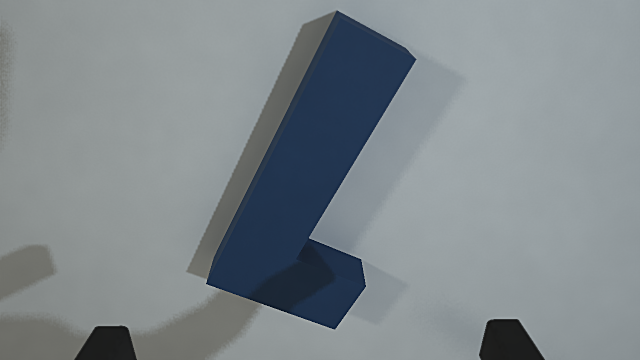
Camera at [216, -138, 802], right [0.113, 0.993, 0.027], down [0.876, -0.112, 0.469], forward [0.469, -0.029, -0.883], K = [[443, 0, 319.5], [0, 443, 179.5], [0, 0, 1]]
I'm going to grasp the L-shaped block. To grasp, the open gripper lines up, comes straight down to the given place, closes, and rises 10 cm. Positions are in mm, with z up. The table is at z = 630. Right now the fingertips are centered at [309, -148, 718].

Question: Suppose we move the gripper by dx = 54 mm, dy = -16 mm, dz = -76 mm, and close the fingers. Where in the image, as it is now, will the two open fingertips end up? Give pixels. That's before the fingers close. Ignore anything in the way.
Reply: [189, 299] and [385, 296]

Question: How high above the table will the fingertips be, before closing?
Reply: 11 mm

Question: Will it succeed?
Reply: No.

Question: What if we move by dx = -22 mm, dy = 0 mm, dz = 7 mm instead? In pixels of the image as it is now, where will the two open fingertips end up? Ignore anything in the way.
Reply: [93, 301] and [498, 295]

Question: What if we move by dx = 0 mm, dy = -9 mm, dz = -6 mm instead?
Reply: [106, 332] and [442, 326]

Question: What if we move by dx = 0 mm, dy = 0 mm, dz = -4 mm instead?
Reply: [137, 334] and [478, 328]

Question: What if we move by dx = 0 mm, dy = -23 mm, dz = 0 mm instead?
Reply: [48, 353] and [398, 346]

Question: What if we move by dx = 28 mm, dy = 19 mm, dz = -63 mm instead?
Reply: [251, 267] and [471, 264]
